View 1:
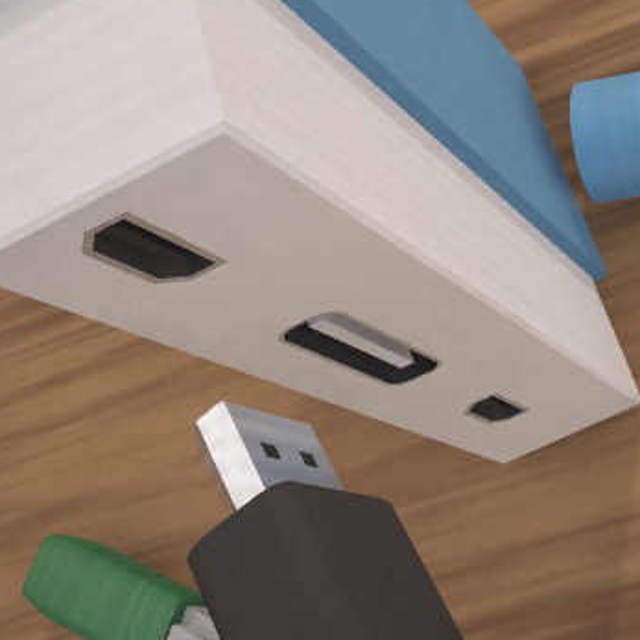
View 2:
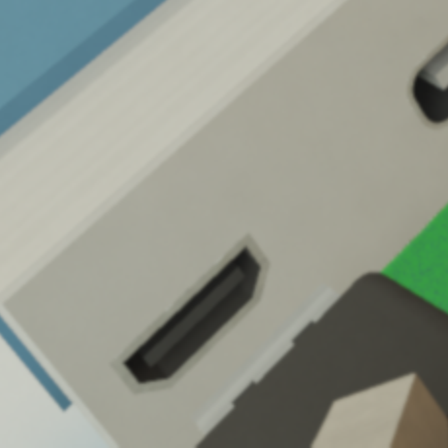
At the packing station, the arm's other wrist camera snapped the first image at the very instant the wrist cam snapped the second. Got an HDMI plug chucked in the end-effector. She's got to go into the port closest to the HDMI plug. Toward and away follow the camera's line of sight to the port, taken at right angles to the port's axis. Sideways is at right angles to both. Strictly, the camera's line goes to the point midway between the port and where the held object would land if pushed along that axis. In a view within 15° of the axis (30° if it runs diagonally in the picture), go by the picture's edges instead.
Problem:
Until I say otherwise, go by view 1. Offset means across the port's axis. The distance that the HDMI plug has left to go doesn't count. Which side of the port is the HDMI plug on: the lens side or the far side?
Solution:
the lens side
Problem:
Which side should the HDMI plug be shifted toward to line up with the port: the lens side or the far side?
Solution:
the far side
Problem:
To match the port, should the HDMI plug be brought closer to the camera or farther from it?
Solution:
Farther
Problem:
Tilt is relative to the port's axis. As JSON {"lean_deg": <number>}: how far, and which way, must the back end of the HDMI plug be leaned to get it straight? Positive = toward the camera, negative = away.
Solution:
{"lean_deg": -6}
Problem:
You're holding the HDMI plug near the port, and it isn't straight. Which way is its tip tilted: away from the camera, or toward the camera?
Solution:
away
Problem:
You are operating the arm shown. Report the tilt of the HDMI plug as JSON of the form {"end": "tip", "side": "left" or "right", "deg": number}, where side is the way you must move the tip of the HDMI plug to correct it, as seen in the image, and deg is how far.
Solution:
{"end": "tip", "side": "right", "deg": 11}
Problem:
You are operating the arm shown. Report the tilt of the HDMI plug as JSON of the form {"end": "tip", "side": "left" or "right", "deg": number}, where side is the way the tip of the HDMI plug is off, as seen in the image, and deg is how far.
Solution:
{"end": "tip", "side": "left", "deg": 11}
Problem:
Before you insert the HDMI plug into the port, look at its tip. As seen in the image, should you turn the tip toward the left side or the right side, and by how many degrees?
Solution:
The right side, 11 degrees
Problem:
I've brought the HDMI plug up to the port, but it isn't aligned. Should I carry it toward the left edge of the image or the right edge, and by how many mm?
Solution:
The left edge, 4.8 mm
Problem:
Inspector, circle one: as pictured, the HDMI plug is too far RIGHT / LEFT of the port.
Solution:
Right
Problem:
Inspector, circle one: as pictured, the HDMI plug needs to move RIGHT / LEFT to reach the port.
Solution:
Left
